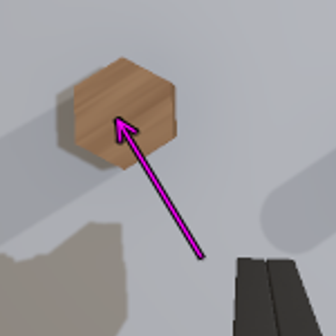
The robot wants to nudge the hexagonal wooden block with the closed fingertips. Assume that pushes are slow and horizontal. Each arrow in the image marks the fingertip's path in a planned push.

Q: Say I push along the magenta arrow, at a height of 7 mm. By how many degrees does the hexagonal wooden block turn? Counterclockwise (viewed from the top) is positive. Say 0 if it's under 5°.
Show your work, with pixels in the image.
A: The push goes from (201, 256) to (118, 121).
In the image, it goes mostly up.
The center of mass is at (128, 112).
The push's line passes left of the center of mass.
Pushing up, left of the center of mass, turns it clockwise.
Answer: -35
